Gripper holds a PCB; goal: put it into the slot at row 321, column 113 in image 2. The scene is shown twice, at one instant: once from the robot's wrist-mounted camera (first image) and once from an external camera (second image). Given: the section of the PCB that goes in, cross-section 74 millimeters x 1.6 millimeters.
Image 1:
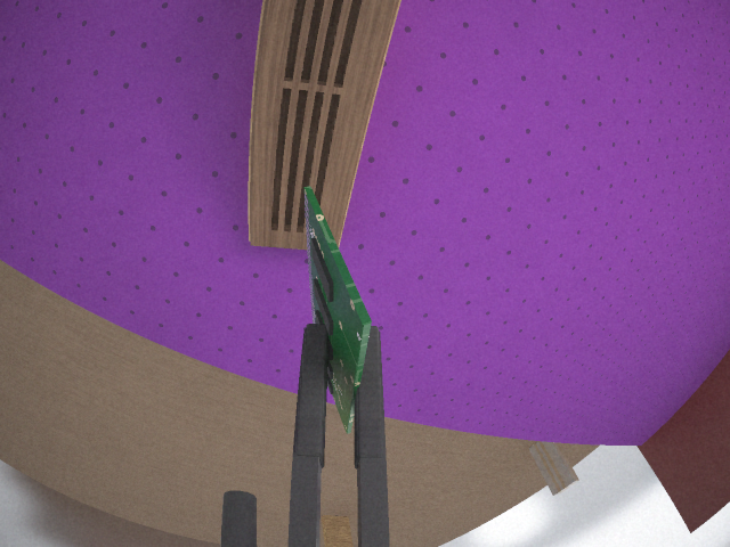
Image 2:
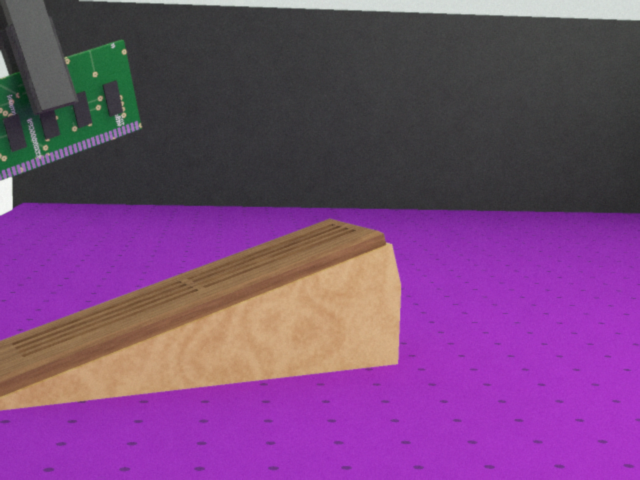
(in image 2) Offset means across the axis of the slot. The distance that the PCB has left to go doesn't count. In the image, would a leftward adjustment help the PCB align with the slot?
No
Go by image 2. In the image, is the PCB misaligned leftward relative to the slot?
Yes
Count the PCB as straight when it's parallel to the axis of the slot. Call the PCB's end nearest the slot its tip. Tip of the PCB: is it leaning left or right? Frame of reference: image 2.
Left.
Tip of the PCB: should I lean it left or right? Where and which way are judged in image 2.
Right.
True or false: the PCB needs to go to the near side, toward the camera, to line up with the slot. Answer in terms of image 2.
True
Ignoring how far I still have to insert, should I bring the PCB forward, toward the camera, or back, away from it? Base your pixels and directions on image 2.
I should bring it forward.
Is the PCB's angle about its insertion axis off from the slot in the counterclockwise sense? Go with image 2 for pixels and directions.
Yes.
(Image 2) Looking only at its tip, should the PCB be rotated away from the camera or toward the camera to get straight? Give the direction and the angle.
Toward the camera, 15°
